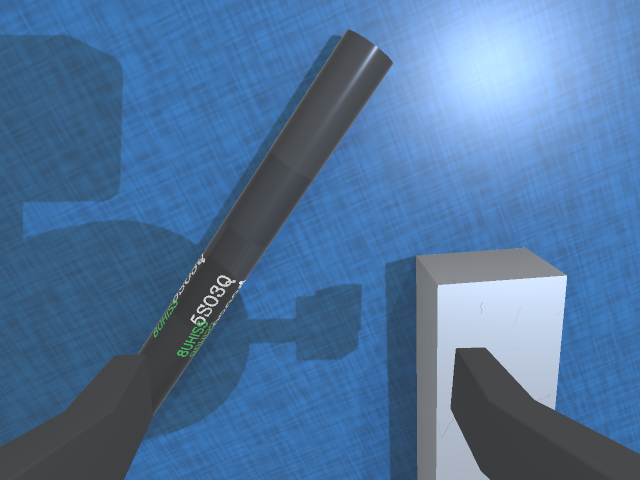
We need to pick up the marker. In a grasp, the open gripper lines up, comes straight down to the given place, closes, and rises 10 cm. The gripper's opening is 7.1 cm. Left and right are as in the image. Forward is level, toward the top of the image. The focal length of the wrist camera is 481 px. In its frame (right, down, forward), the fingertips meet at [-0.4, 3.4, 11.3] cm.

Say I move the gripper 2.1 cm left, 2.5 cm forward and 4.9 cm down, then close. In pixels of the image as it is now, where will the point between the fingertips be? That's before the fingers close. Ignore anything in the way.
[234, 227]

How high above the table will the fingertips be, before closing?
0.7 cm

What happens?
It's held firmly, and lifts cleanly.

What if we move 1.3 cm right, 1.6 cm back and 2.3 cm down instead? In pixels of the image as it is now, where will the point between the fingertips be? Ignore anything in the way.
[348, 385]

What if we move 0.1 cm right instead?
[305, 383]

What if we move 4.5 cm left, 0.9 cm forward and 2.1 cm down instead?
[132, 311]

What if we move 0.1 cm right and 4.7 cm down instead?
[305, 299]
